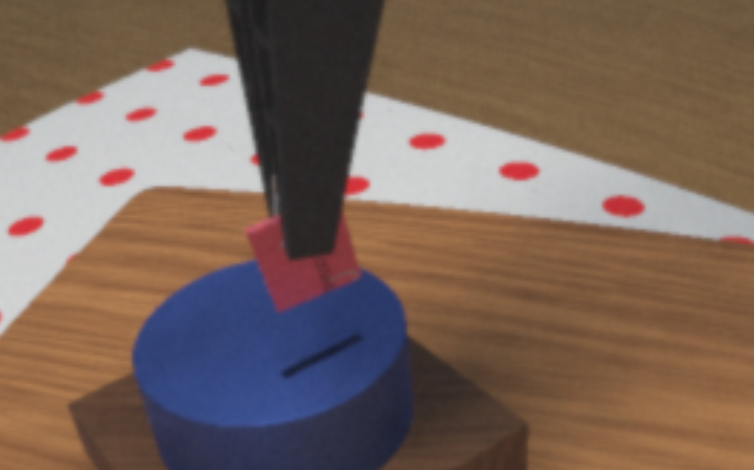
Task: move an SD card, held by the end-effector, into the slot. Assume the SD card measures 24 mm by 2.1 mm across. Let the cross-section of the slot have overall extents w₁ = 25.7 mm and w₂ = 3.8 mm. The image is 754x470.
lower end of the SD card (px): [318, 292]
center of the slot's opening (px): [321, 353]
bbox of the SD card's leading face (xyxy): [275, 272, 361, 313]
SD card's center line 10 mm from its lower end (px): [310, 269]
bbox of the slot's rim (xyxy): [279, 331, 363, 377]
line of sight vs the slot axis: 52 degrees
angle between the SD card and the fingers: 22 degrees
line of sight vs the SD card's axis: 40 degrees
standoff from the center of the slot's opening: 20 mm
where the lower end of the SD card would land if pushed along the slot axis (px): [327, 351]
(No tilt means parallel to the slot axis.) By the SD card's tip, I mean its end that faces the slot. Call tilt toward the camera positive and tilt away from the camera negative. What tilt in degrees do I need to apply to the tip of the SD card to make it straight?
+17°
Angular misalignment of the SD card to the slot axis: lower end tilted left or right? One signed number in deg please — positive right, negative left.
+7
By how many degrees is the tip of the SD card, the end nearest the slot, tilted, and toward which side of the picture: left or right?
7° to the right
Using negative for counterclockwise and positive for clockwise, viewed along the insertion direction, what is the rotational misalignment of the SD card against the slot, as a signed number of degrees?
+16°
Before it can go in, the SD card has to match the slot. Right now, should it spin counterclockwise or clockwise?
counterclockwise
